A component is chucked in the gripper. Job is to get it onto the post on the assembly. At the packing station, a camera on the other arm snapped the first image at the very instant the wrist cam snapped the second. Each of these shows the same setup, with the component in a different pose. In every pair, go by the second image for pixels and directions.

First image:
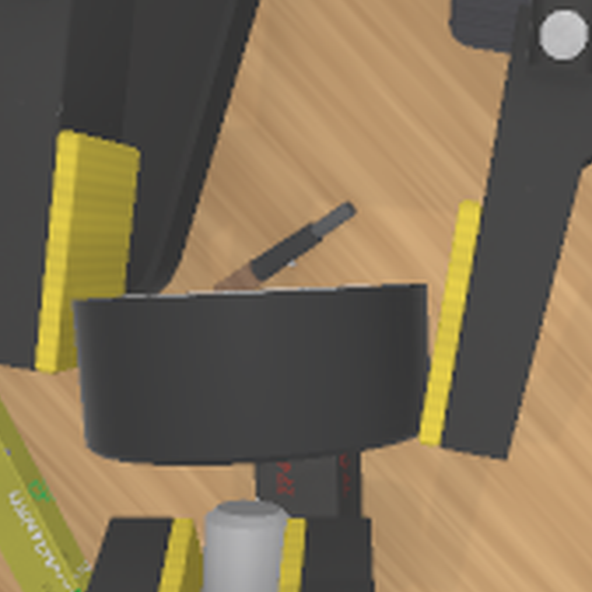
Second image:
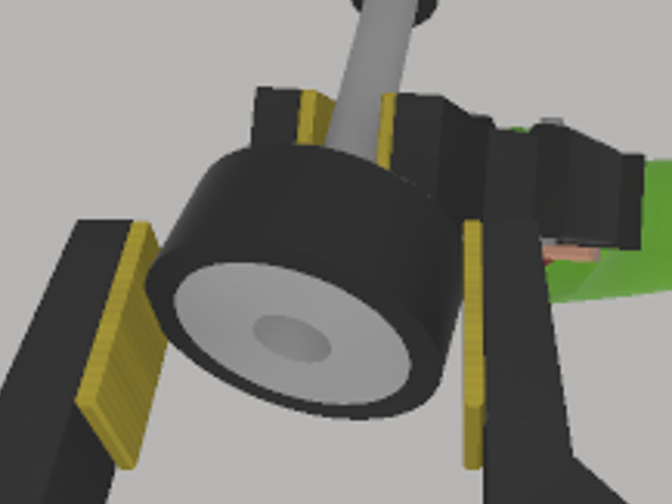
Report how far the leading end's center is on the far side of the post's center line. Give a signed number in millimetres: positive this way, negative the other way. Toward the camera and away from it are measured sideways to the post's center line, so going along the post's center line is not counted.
-3

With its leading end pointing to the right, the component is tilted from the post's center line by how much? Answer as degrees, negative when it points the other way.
7.1
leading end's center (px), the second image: (332, 239)

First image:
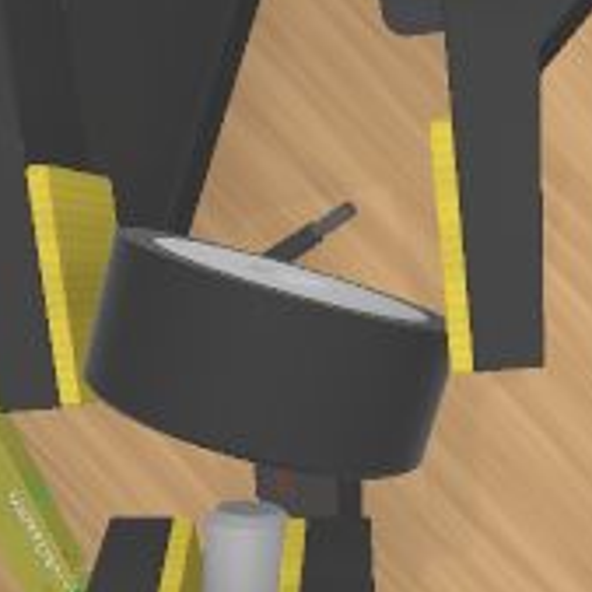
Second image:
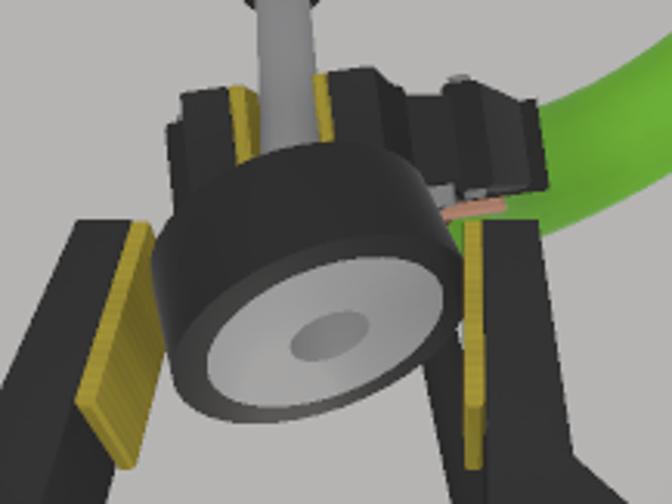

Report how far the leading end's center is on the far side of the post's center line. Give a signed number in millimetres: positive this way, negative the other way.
-2

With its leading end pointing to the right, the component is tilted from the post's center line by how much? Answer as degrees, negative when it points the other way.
-12.3
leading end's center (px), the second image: (296, 239)

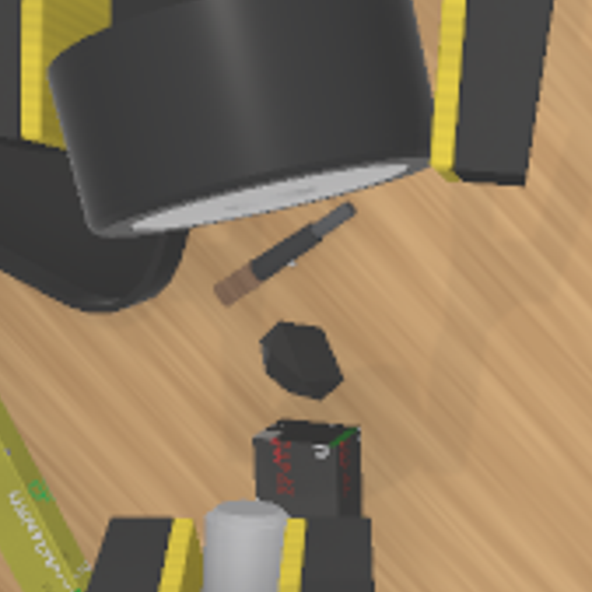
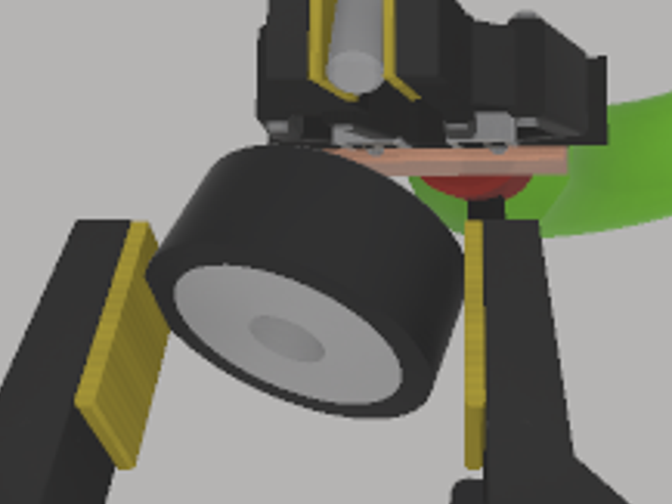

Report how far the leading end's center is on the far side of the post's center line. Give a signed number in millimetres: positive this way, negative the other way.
-2

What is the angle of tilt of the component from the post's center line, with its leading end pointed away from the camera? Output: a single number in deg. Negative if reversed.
-4.4

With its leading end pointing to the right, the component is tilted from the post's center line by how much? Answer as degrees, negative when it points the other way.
16.5
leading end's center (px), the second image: (336, 238)

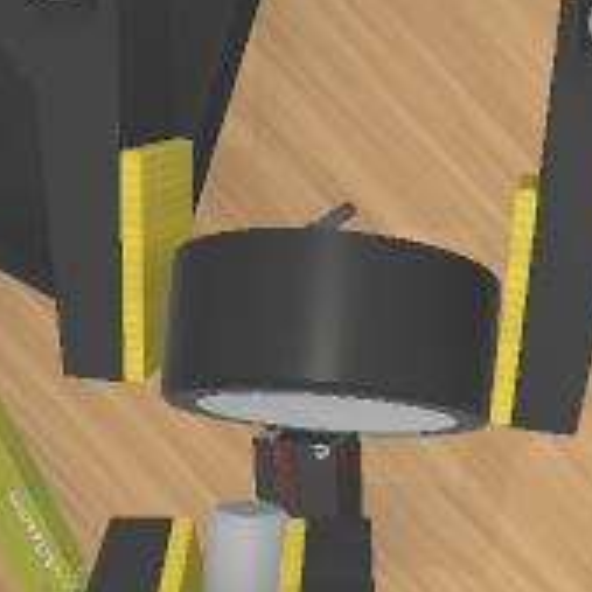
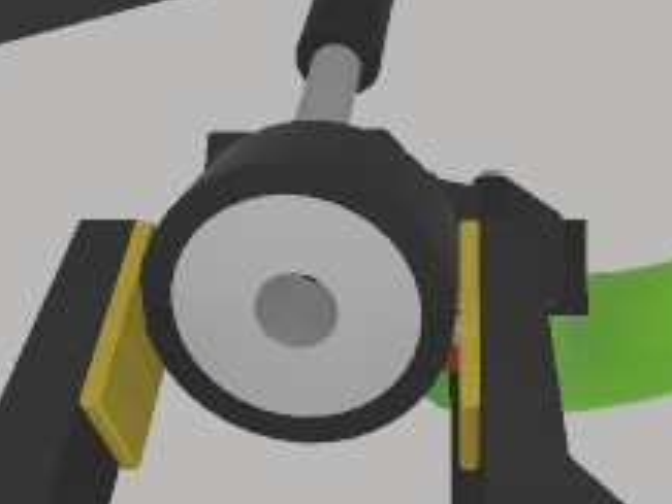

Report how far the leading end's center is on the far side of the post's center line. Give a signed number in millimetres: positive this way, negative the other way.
-9

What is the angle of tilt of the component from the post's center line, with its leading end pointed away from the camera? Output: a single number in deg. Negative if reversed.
15.6

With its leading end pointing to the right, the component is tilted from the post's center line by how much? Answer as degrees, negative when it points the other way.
6.6
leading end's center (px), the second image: (323, 250)
